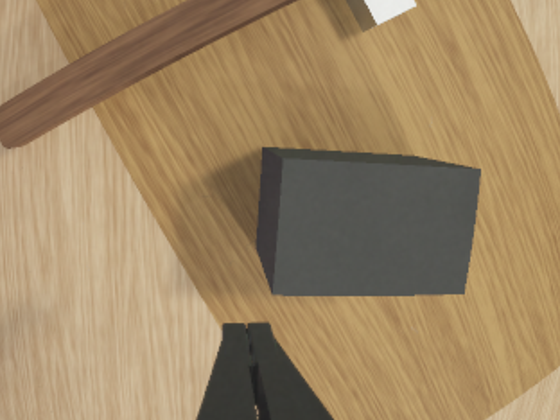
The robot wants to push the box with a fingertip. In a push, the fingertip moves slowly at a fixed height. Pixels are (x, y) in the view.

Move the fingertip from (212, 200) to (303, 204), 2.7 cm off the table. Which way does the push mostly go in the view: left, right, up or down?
right

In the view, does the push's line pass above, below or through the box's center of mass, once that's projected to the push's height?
Through it

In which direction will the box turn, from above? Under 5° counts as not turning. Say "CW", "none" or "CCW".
none
